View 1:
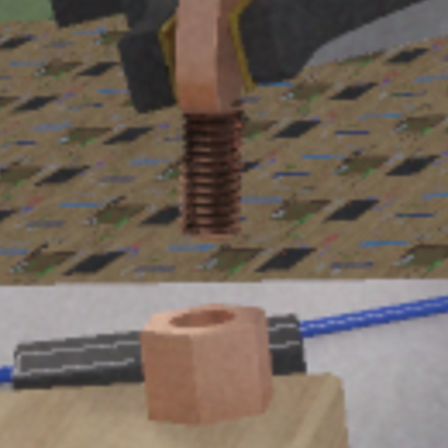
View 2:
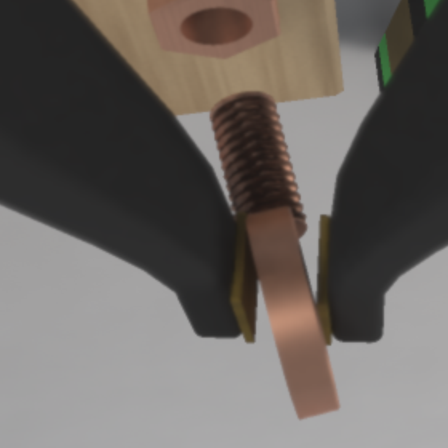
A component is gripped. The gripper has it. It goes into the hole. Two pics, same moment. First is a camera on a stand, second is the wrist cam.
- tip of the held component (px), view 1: [209, 232]
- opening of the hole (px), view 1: [202, 319]
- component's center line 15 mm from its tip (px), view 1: [213, 112]
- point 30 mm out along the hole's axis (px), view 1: [177, 81]
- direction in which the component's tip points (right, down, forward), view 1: [-0.01, 0.94, 0.34]
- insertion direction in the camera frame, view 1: [0.12, 0.94, 0.32]
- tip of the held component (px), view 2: [242, 107]
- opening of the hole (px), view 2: [216, 26]
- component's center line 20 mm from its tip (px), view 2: [281, 265]
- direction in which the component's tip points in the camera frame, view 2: [-0.25, -0.92, 0.31]
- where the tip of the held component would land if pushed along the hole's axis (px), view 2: [233, 24]
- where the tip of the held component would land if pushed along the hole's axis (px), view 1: [218, 317]
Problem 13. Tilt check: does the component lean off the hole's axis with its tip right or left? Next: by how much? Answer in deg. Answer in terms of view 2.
7.4° left
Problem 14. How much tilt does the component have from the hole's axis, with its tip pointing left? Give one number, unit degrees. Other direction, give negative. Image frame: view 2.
7.4
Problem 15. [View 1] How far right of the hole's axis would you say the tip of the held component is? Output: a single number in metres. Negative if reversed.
0.0020
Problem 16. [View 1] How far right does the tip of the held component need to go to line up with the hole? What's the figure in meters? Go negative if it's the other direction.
-0.0020
